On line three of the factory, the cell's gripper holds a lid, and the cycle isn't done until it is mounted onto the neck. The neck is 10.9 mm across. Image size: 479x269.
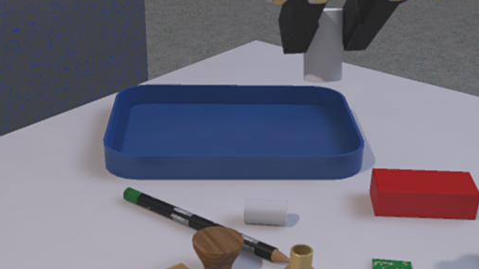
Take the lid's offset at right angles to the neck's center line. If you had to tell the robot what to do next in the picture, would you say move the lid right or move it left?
I'd say move it left.

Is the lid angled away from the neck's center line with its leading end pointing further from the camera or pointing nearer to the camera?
Nearer

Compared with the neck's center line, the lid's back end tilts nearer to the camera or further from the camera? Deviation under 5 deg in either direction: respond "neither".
Further

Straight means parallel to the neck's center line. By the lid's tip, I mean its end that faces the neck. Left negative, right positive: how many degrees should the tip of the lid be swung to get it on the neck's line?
-4°

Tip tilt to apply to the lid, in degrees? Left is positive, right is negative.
+4°
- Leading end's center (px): [322, 79]
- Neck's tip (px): [301, 249]
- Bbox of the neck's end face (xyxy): [290, 243, 313, 256]
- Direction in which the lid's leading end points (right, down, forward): [0.03, 0.94, 0.34]
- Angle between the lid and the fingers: 57 deg
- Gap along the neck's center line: 83.9 mm
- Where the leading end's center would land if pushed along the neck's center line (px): [308, 248]
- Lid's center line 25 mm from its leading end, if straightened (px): [327, 19]
